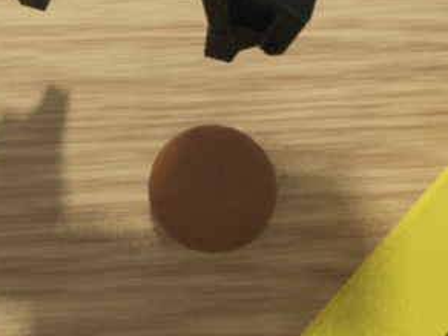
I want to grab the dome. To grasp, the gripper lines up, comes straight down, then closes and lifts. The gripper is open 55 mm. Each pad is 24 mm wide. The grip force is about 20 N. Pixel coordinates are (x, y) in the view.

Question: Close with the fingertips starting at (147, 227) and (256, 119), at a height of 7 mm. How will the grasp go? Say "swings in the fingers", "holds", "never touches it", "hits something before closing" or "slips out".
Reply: holds
